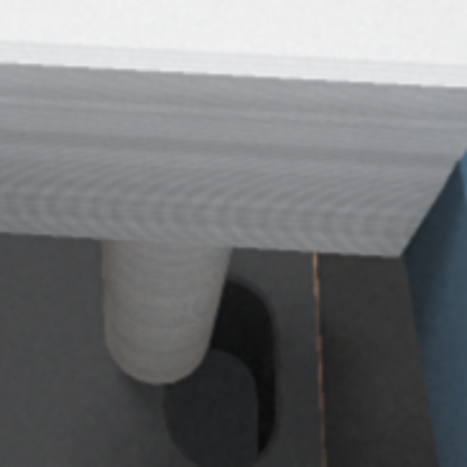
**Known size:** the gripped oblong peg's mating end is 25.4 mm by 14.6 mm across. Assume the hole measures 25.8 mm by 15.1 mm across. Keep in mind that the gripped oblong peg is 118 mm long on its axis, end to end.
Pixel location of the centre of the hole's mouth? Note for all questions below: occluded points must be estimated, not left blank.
[222, 368]
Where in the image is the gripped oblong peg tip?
[158, 290]
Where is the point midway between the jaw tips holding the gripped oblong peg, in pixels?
[186, 10]
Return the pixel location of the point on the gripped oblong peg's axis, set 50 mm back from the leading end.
[169, 169]
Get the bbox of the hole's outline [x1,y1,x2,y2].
[169, 278, 276, 466]
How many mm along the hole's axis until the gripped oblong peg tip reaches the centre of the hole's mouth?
Hard to tell from nearly end-on: about 4 to 25 mm. A side view would settle it.
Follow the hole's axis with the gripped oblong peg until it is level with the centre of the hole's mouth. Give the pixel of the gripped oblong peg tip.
[158, 307]
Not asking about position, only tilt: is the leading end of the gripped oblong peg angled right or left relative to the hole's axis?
left
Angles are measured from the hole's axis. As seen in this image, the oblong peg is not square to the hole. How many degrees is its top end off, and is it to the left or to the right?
1.8 degrees, to the right
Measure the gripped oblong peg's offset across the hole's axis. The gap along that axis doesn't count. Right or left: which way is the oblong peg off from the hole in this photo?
It's off to the left.
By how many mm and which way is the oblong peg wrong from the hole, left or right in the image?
8.8 mm left
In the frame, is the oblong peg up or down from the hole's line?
It's up from the line in the frame.
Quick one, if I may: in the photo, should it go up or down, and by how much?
Down, 8.8 mm
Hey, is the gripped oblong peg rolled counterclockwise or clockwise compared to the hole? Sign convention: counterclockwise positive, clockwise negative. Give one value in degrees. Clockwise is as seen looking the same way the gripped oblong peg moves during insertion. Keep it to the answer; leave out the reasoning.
-0.8
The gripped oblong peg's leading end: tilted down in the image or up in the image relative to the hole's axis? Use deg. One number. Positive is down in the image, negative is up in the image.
-0.9
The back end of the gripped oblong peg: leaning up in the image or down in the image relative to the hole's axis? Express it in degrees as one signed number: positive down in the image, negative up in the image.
0.9
